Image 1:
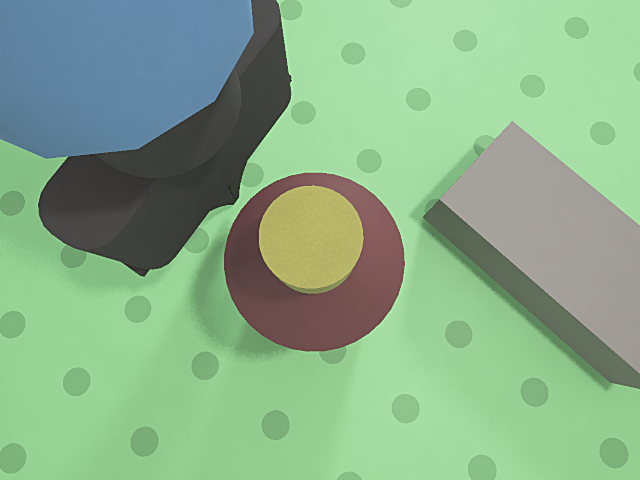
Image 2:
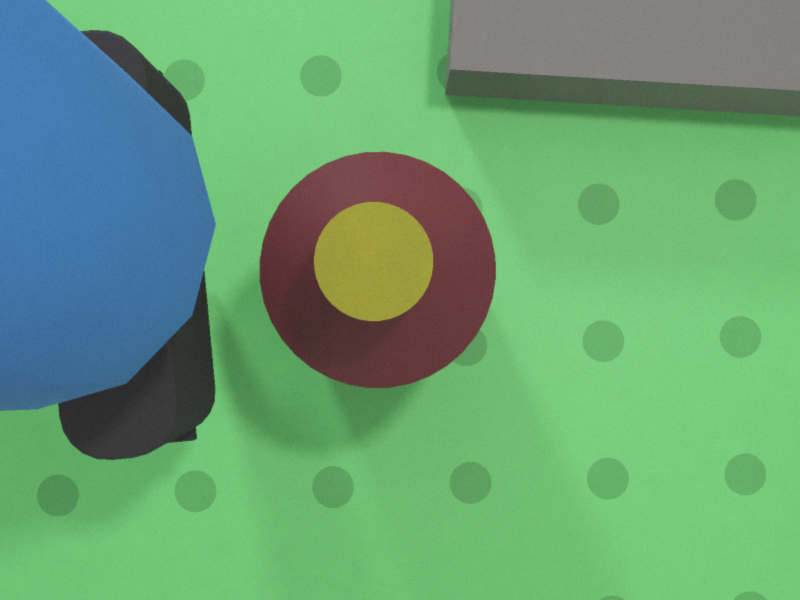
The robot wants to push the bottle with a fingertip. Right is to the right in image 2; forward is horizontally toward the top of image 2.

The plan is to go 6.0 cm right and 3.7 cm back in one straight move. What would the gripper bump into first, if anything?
The bottle
